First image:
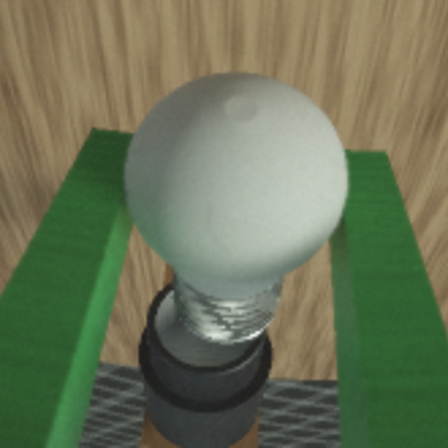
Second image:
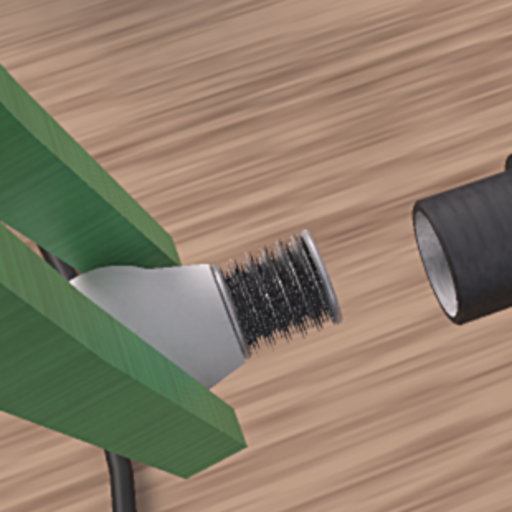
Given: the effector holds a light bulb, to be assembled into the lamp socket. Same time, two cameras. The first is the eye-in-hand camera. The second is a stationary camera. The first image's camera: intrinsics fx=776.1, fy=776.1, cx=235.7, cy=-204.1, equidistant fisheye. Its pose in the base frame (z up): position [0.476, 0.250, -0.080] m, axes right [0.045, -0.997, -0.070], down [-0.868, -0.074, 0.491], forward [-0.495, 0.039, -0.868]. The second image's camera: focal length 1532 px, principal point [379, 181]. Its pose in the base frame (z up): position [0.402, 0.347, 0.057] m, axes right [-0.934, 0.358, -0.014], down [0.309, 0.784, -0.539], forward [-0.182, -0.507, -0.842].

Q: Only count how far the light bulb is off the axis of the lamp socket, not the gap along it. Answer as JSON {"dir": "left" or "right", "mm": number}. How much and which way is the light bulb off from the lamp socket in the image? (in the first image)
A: {"dir": "right", "mm": 2.5}

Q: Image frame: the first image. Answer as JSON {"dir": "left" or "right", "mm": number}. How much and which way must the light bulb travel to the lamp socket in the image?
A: {"dir": "left", "mm": 2.5}

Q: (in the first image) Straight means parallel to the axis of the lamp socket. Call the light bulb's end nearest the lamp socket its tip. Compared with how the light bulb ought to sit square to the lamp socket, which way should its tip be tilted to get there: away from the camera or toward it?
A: Away from the camera

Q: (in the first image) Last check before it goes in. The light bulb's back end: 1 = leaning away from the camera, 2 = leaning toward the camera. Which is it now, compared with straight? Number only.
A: 1

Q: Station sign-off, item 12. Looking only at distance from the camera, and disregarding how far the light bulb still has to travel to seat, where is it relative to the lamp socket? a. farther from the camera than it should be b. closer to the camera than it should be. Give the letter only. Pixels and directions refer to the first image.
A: b
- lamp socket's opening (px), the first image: [206, 322]
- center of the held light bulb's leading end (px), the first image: [226, 300]
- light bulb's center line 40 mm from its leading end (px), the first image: [241, 112]
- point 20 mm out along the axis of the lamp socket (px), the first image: [209, 268]
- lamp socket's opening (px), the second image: [435, 263]
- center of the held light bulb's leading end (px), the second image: [325, 275]
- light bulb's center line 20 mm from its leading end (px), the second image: [184, 329]
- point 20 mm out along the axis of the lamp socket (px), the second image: [296, 311]
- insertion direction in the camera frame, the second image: [0.93, -0.31, 0.18]
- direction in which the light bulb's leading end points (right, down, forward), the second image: [0.93, -0.35, 0.12]
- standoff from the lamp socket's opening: 14.9 mm
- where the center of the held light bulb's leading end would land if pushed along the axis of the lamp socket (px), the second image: [428, 240]
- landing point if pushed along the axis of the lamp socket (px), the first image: [222, 337]

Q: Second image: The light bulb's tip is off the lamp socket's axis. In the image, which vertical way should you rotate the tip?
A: Down
